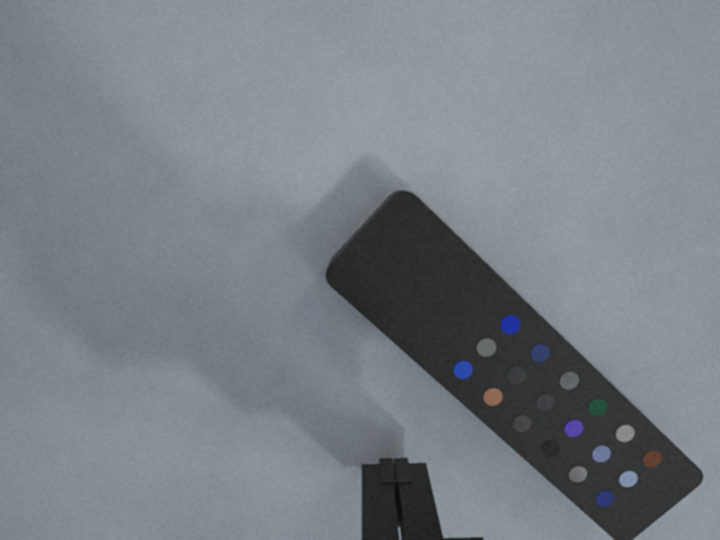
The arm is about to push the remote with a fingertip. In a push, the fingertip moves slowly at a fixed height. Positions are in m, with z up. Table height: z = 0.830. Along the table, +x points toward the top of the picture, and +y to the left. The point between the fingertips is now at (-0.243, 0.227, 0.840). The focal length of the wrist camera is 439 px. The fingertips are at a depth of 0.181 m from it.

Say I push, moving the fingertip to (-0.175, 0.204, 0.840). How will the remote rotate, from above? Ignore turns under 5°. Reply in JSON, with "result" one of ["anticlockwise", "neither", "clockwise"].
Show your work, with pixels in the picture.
The push goes from (393, 479) to (456, 323).
In the picture, it goes mostly up.
The center of mass is at (515, 371).
The push's line passes left of the center of mass.
Pushing up, left of the center of mass, turns it clockwise.
Answer: {"result": "clockwise"}

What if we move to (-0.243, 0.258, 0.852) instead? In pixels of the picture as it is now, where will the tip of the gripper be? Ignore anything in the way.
(314, 499)
